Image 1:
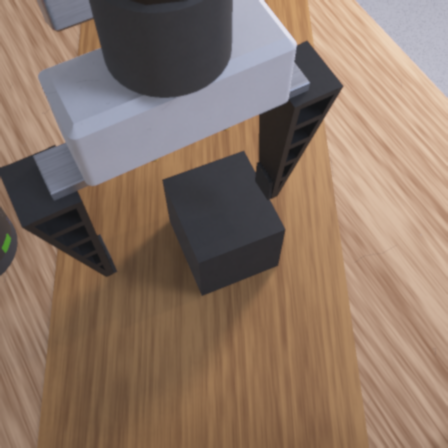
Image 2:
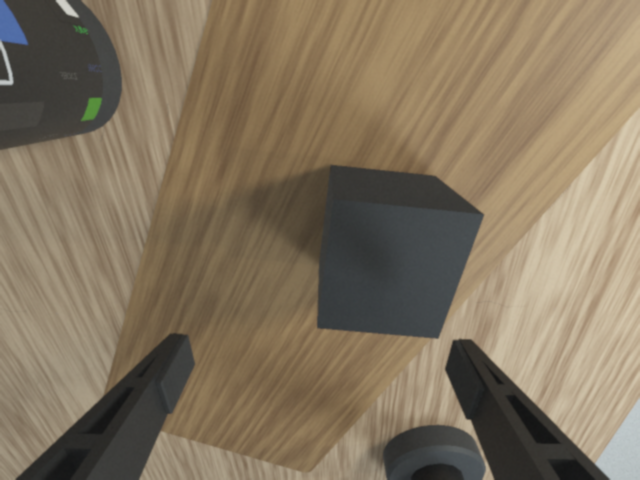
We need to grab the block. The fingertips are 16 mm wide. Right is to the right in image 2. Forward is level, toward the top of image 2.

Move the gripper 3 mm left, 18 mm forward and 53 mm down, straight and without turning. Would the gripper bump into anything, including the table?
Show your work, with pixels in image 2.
Path of the gripper's tip: (319, 351) to (315, 245)
Height above the table: 87 mm to 34 mm
After 29 mm, a finger hits the block at (430, 276).
Answer: Yes

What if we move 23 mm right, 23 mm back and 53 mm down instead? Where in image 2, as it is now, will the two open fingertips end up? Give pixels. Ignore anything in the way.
(274, 308) and (446, 311)

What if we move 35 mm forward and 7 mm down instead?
(181, 261) and (459, 266)

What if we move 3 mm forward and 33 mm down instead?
(218, 290) and (423, 294)

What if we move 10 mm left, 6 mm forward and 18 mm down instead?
(182, 305) and (410, 309)

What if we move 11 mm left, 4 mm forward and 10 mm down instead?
(173, 322) and (413, 327)

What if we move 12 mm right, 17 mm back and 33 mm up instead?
(200, 471) and (515, 478)

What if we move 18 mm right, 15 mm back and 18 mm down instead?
(252, 343) and (466, 348)
